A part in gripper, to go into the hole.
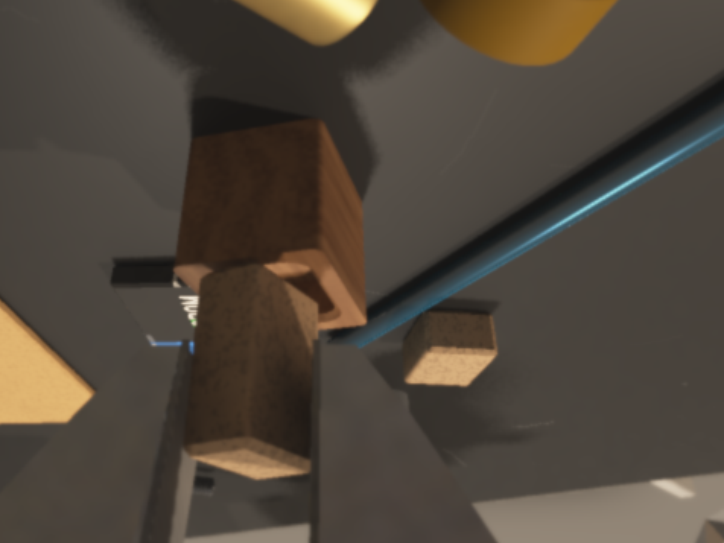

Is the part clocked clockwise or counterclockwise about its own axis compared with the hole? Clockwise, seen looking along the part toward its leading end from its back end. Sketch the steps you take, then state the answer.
Across its leading end, its midline runs from x=238, y=291 to x=284, y=279
Matched to the hole, that would run from x=235, y=288 to x=287, y=282
So it's rolled about 14° counterclockwise
=> Counterclockwise

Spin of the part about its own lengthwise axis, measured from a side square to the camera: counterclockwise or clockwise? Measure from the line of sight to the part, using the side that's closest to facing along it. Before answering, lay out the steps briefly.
Across its leading end, its midline runs from x=238, y=291 to x=284, y=279
Square to the camera, that would run from x=233, y=284 to x=288, y=286
So it's rolled about 35° counterclockwise
=> Counterclockwise

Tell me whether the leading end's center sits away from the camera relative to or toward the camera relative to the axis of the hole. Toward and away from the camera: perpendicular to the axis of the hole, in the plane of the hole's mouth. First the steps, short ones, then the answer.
Leading end at x=261, y=285, hole at x=276, y=298
Gap along the axis ≈ 0.7 mm
Pushed straight in, it lands at x=261, y=280
Its miss has a component of 17.3 px toward the camera
Scale that way ≈ 3.18 px/mm
Offset = 17.3 / 3.18 = 5.4 mm
=> Toward

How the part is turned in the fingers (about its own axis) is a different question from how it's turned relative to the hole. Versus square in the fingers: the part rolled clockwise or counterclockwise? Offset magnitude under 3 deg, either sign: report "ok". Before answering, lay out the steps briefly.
Across its leading end, its midline runs from x=238, y=291 to x=284, y=279
Square in the fingers, that would run from x=233, y=285 to x=288, y=285
So it's rolled about 30° counterclockwise
=> Counterclockwise
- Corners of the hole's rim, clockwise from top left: x=206, y=275, x=301, y=263, x=339, y=318, x=255, y=327
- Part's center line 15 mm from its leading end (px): x=254, y=410
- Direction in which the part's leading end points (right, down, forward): [0.00, -0.79, 0.61]
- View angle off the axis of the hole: 67 deg
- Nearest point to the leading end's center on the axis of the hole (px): x=276, y=303
